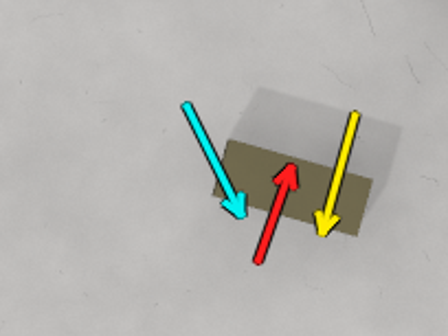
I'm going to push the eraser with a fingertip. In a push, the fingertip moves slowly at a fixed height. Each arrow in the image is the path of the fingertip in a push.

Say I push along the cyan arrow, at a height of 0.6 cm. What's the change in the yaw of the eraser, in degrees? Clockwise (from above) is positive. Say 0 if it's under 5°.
-32

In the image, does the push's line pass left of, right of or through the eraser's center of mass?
Left of it

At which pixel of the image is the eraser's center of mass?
(291, 187)

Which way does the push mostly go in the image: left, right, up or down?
down
